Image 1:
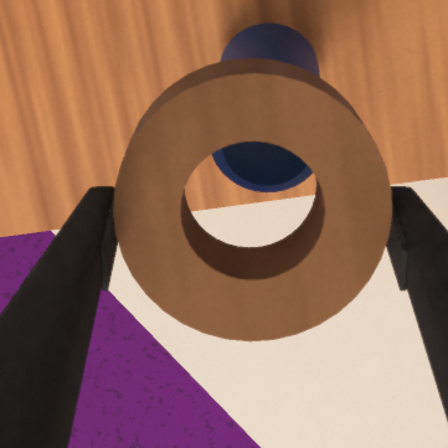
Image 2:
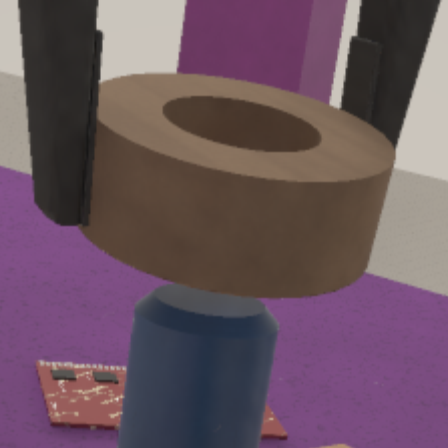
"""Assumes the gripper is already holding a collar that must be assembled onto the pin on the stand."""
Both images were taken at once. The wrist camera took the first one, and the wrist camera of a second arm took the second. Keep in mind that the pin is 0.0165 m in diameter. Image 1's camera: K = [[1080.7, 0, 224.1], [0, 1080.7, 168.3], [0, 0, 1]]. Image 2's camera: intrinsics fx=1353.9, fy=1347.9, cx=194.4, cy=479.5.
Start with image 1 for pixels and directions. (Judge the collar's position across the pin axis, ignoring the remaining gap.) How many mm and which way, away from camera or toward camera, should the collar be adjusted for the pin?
3 mm toward the camera.

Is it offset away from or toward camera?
Away

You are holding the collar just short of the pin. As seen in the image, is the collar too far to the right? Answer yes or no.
No

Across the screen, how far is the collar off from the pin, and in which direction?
2 mm to the left

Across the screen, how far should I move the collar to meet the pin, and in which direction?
2 mm to the right

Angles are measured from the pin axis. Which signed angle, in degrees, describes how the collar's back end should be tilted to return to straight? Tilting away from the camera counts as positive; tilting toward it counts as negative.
+9°

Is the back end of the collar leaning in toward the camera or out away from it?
toward

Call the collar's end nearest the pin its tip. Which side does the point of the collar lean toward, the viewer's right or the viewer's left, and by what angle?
The viewer's left, 2°

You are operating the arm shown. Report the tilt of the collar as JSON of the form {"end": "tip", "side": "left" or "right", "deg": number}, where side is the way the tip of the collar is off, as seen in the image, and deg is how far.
{"end": "tip", "side": "left", "deg": 2}
